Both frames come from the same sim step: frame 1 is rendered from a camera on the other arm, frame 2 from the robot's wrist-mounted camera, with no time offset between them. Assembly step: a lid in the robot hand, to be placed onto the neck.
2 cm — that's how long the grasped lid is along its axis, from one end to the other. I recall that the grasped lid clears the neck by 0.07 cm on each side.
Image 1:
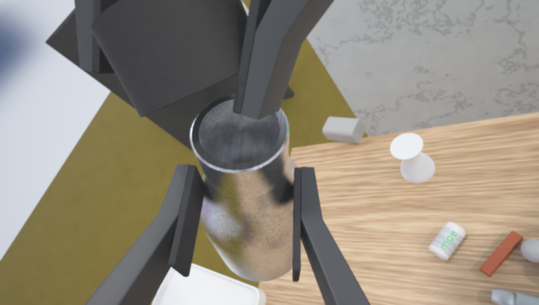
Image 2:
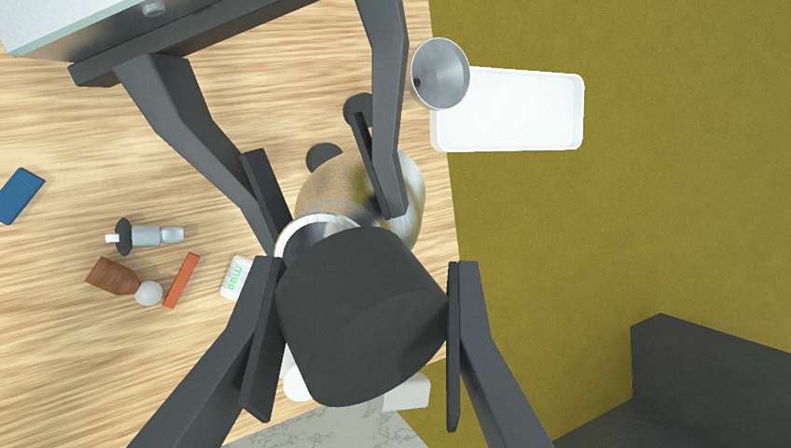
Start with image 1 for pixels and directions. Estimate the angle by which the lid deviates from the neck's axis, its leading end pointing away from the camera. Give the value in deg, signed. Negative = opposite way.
-43
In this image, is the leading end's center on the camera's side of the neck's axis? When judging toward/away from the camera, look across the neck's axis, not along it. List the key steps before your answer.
Image 1: leading end at (204, 88), neck at (239, 128)
Image 2: leading end at (344, 283), neck at (324, 263)
Let g be the gap along the axis, d the offset away from image 1's camera, and s the offset to the right in image 1
s ≈ -6.1 mm
In image 1 it looks 11.3 mm out along the axis: 0.62 g + 0.79 d + 0.04 s = 11.3
In image 2 it looks 6.2 mm across the axis (right is positive): 0.96 d - 0.28 s = 6.2
Solving: g = 12.7 mm, d = 4.7 mm
Answer: no
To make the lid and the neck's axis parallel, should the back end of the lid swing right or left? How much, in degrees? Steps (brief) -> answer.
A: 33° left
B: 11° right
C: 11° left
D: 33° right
Leading end at (204, 88)
20 mm back along its center line: (165, 7)
If it were straight, that would be at (182, 15)
The difference has a component of 18.6 px left
At about 4.8 px/mm, that's 18.6 / 4.8 = 3.9 mm
Its back end leans asin(3.9 / 20) = 11° that way, so its leading end points right
Answer: B
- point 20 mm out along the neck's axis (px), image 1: (227, 74)
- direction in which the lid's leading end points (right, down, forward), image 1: [0.39, 0.88, 0.28]
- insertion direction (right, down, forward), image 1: [0.03, 0.54, 0.84]
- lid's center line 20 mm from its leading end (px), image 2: (385, 350)
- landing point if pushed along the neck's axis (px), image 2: (354, 264)
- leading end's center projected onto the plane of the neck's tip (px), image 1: (214, 121)
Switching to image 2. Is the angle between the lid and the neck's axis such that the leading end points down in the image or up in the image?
up
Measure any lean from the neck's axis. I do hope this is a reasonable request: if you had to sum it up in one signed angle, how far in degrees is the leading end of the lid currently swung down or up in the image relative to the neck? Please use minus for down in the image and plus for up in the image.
+24°
